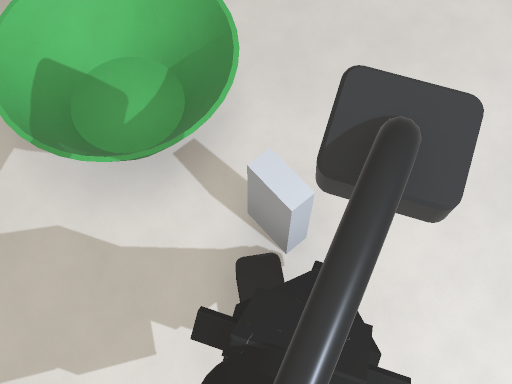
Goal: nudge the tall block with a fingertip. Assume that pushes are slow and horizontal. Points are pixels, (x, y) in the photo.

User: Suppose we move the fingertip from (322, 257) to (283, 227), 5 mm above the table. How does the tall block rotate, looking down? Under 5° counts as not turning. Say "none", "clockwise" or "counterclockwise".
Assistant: none

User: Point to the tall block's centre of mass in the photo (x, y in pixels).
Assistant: (278, 203)
